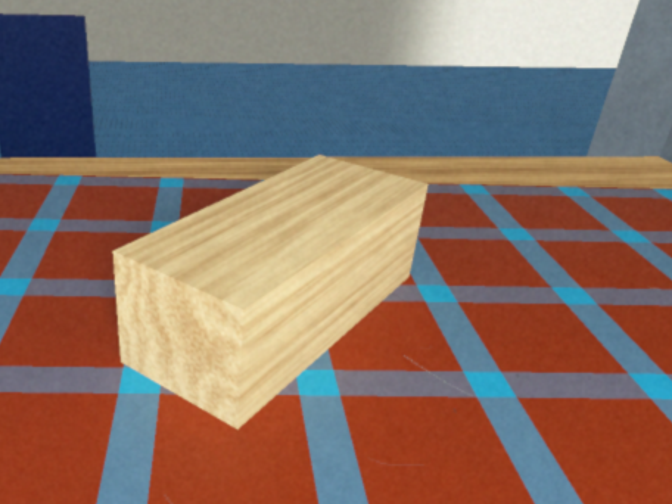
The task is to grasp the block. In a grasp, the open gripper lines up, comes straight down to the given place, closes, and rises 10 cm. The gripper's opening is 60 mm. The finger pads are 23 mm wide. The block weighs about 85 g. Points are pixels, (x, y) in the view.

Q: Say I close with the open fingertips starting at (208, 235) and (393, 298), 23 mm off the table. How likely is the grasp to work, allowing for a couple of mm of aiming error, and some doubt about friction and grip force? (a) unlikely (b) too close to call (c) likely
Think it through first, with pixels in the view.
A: Way in: clear.
The fingers overlap it by 12 mm from their tips.
Width at the pads: 40 mm
Once gripped, the pads press on it head-on.
Weight: about 85 g
Center of mass: (286, 266), 7 mm horizontally from the middle of where it's gripped
The pads can hold that.
Answer: c
